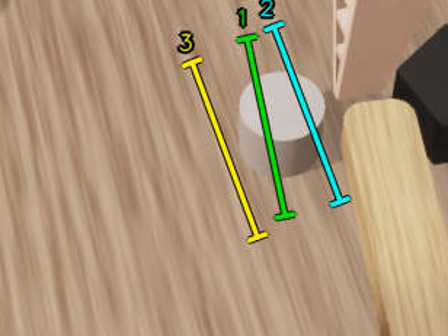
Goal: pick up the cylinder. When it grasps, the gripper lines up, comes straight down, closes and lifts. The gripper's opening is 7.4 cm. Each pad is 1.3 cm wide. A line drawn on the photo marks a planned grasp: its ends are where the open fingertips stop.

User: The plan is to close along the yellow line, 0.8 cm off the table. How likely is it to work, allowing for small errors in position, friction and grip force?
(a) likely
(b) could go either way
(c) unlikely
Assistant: c
